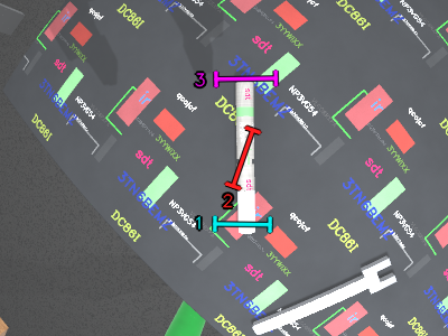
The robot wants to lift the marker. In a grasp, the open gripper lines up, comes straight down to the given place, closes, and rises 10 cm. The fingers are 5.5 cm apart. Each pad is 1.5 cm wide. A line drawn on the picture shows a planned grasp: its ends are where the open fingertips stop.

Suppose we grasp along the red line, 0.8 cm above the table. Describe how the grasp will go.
A finger hits the marker on the way in.
